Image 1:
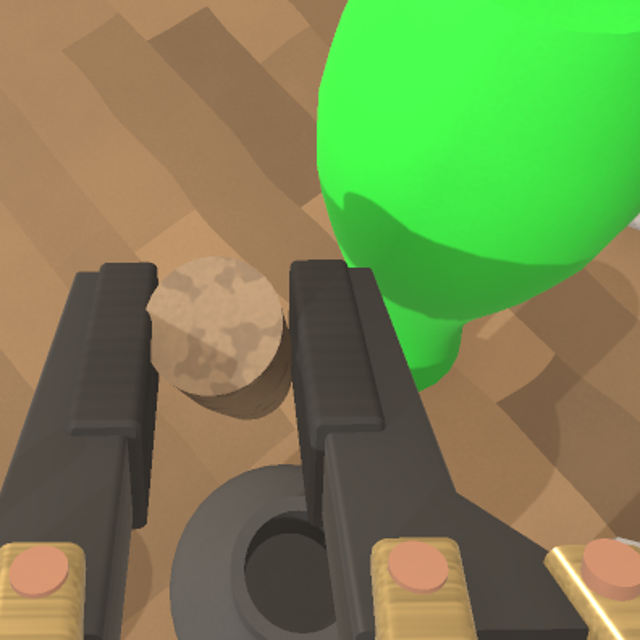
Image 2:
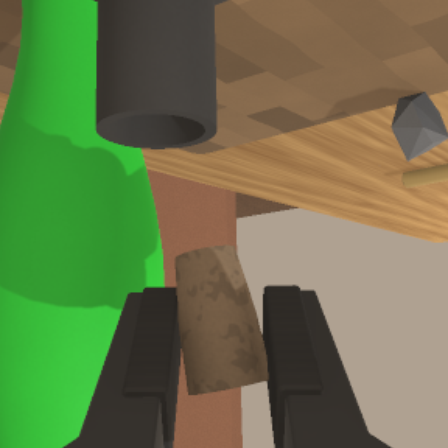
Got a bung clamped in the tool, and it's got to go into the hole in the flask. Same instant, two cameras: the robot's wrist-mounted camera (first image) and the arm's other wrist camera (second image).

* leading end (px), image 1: (248, 374)
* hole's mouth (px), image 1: (300, 570)
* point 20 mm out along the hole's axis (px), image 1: (310, 554)
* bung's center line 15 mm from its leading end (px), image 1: (228, 347)
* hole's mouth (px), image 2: (156, 131)
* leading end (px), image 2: (205, 253)
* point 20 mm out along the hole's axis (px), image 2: (157, 253)
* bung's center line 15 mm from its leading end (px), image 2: (219, 330)
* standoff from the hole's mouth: 17 mm
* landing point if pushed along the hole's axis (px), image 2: (203, 167)
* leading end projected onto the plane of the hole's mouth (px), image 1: (247, 406)
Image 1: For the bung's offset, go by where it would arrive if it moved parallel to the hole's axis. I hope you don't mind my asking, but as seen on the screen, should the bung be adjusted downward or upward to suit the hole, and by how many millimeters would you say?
Downward, 23 mm
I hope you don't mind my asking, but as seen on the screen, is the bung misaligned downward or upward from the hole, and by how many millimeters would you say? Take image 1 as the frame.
Upward, 23 mm
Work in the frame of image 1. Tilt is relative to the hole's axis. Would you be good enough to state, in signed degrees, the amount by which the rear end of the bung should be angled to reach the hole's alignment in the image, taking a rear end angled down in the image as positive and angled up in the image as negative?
-3°
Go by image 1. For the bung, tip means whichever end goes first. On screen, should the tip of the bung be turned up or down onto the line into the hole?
down
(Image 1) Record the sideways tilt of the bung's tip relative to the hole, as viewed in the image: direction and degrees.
Right, 10°
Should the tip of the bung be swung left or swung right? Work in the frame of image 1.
It should be swung left.
